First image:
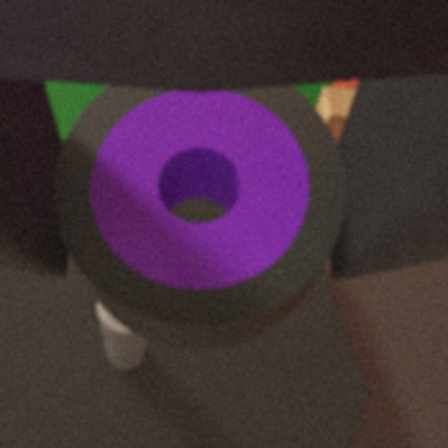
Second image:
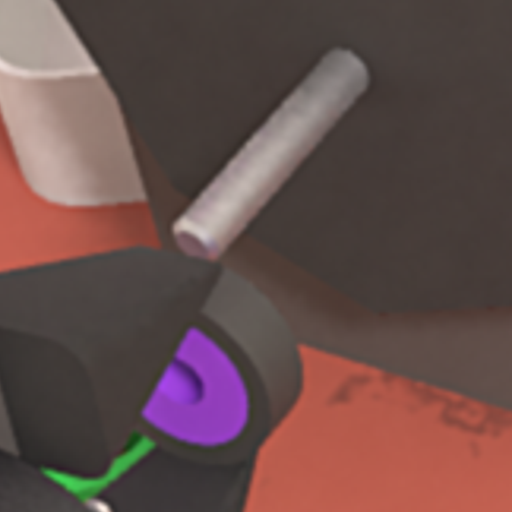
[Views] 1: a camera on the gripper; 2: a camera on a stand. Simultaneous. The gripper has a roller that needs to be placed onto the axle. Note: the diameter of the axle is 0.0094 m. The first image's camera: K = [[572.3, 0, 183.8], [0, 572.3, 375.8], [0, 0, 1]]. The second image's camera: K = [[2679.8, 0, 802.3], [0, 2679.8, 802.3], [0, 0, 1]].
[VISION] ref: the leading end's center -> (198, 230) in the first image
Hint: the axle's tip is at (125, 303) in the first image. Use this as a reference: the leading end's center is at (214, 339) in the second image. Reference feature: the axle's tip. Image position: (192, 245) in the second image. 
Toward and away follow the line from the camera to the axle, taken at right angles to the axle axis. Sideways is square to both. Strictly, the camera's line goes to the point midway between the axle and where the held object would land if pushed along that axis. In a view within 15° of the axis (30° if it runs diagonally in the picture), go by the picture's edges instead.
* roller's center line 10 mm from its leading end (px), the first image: (199, 197)
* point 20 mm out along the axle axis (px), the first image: (125, 268)
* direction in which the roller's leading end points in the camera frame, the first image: [0.02, 0.19, 0.98]
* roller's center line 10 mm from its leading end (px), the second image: (187, 370)
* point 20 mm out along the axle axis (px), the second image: (131, 315)
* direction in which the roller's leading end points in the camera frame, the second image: [0.35, -0.67, 0.65]
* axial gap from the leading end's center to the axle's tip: 11.0 mm
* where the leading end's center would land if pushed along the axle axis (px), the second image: (246, 301)
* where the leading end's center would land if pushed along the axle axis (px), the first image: (190, 253)
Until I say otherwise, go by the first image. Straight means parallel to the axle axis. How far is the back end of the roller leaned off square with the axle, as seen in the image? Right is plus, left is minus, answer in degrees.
-8°
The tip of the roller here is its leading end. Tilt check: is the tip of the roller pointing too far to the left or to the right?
right
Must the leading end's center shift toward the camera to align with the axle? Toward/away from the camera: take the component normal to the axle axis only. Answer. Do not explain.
yes
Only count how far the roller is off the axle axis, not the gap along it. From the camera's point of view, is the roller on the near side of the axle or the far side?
The far side.
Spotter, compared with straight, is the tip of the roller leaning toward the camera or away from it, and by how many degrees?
Toward the camera, 3°
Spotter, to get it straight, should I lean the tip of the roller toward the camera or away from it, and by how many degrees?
Away from the camera, 3°
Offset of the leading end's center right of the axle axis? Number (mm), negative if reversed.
8.8
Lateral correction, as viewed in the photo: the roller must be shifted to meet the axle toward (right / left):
Left
